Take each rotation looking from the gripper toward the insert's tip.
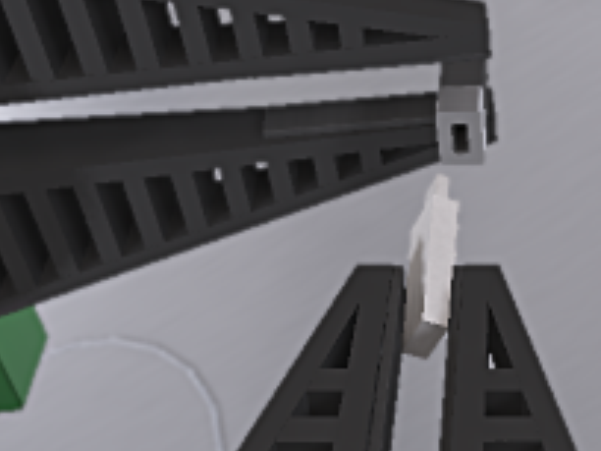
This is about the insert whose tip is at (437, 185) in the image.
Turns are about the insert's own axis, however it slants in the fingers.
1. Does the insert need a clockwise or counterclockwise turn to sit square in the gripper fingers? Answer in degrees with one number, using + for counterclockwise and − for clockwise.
26
